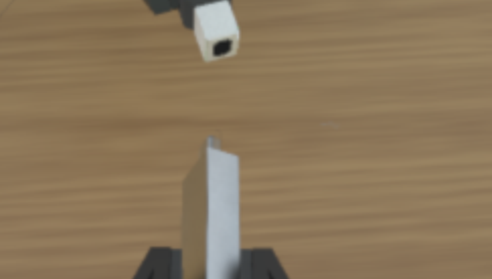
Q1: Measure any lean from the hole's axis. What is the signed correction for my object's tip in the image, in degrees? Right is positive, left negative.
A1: -14°
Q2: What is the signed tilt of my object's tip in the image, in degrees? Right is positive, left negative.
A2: 14°
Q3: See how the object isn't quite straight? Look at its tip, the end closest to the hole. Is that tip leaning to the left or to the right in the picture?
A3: Right
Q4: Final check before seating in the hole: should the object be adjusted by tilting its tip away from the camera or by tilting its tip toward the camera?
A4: It should be adjusted by tilting its tip 16° toward the camera.
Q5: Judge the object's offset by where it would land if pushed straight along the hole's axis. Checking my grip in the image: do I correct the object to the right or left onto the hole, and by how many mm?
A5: Right, 7.5 mm
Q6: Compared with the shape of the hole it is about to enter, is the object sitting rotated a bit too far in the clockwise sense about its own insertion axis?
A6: Yes
